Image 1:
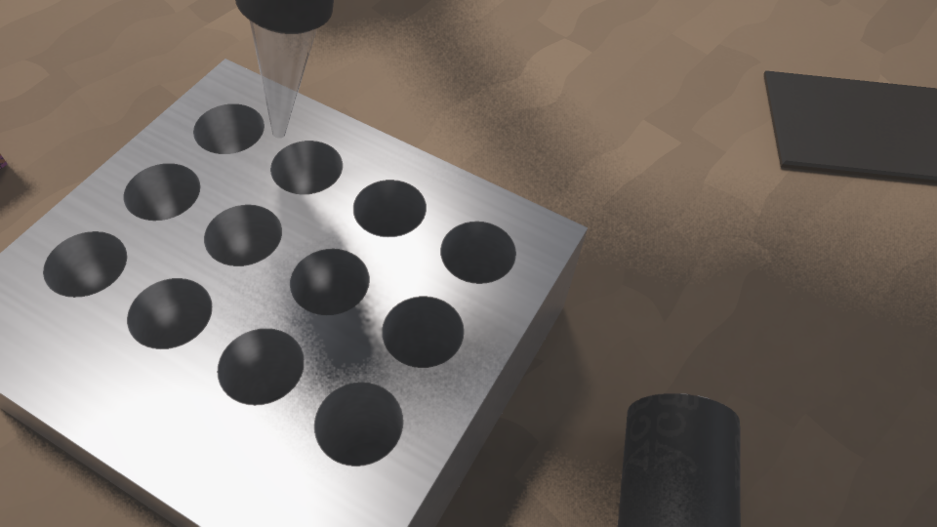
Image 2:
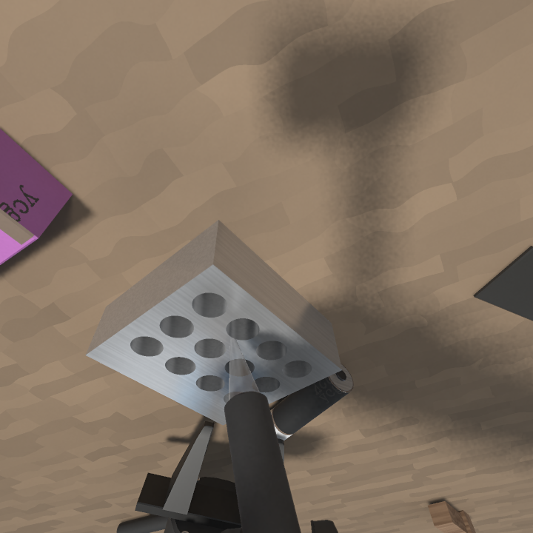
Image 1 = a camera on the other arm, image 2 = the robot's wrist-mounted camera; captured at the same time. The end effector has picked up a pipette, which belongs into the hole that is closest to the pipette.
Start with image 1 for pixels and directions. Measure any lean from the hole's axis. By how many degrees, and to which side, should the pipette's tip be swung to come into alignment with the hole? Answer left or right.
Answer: 11 degrees, right

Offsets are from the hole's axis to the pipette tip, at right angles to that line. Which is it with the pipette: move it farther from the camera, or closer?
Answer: Move it closer to the camera, 2.3 mm.

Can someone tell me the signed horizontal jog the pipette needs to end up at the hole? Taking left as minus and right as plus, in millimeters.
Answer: +3.4 mm

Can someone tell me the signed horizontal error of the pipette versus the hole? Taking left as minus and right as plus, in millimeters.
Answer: -3.4 mm
